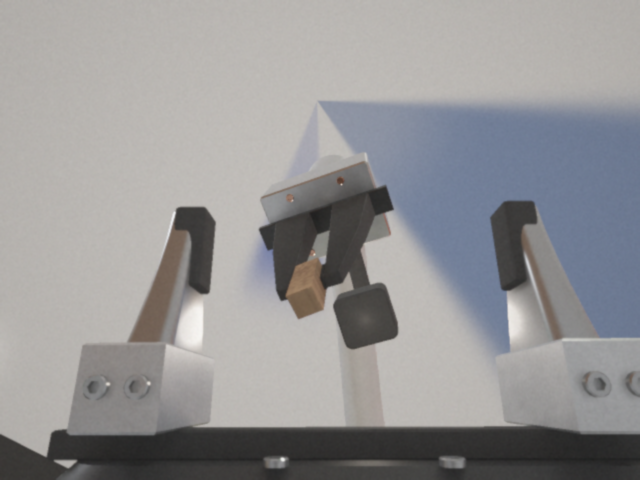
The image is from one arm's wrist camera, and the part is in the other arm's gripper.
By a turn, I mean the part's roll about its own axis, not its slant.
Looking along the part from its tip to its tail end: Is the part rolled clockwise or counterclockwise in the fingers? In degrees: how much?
Counterclockwise, 4.8°
